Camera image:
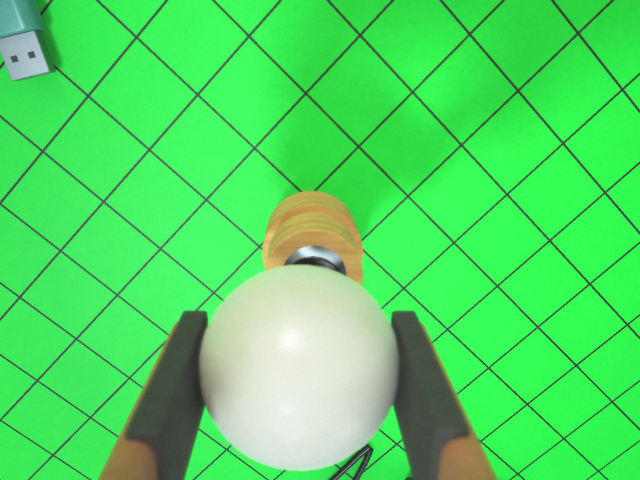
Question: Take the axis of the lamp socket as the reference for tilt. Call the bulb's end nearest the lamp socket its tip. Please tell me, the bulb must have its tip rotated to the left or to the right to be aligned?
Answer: To the left.
